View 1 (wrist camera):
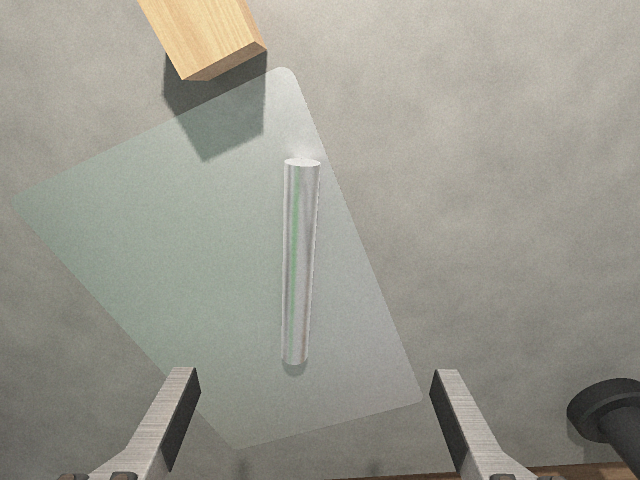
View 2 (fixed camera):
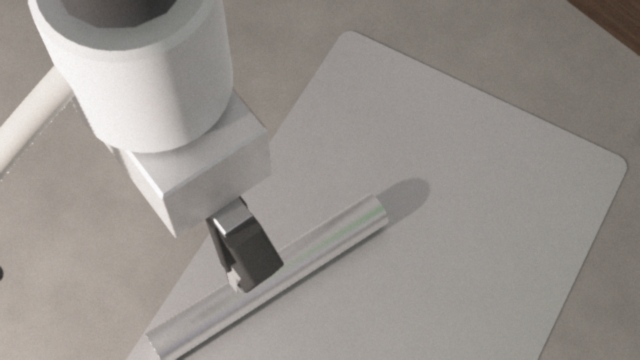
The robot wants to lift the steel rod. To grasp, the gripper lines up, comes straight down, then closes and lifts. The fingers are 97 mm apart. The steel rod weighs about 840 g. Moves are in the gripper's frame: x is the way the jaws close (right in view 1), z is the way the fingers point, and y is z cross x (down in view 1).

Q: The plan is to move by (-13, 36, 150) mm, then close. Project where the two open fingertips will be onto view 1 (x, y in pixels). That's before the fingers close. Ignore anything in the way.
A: (247, 265) and (356, 266)

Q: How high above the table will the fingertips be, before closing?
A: 5 mm

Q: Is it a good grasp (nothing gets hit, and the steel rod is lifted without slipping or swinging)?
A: Yes

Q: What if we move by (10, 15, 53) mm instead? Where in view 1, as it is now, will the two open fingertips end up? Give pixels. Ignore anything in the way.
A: (251, 321) and (415, 323)

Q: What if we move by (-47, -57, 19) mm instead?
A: (69, 234) and (321, 237)
